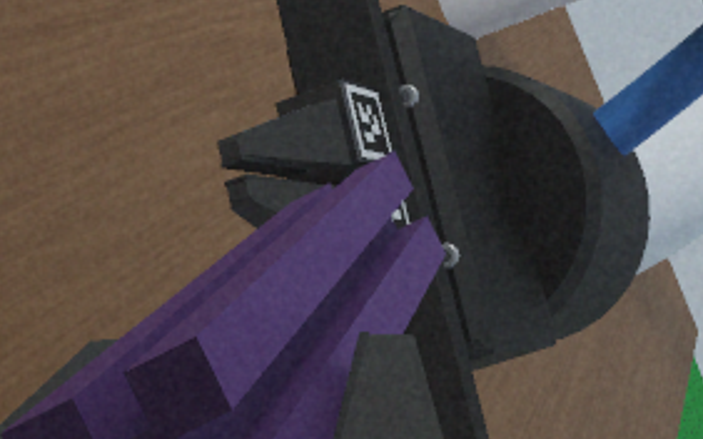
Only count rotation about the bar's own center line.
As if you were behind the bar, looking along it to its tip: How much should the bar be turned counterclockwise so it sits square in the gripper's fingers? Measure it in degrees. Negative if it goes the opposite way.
-25

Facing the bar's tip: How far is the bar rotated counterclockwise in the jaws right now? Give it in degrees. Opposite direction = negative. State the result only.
-25

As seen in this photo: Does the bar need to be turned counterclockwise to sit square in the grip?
No

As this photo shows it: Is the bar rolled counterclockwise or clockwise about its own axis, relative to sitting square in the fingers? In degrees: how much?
Counterclockwise, 25°

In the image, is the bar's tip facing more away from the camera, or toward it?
Away
